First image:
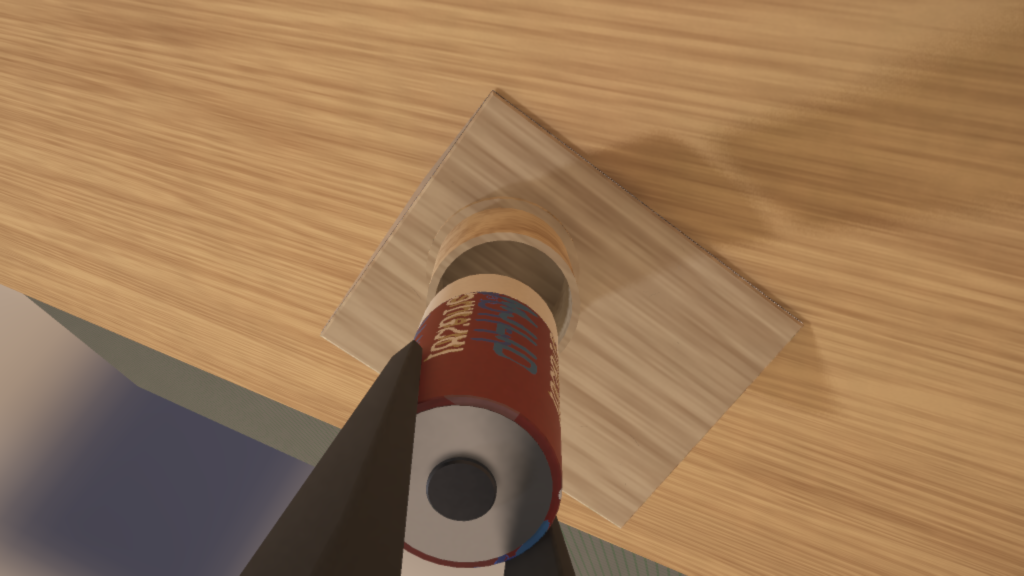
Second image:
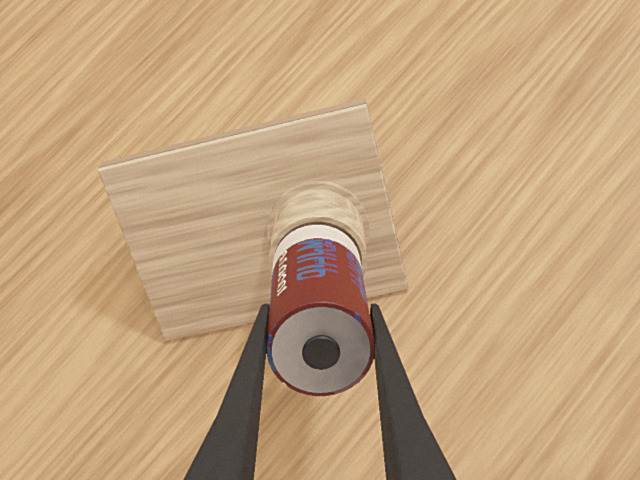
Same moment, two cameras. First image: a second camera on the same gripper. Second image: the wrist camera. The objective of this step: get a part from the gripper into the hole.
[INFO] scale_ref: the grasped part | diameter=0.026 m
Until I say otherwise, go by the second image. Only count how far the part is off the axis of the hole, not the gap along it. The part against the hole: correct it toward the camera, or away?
away
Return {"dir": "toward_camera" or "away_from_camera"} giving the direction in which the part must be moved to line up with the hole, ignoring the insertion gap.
{"dir": "away_from_camera"}
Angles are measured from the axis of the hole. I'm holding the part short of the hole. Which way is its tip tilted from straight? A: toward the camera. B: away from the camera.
B
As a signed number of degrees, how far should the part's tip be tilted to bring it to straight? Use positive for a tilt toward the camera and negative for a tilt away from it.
+3°
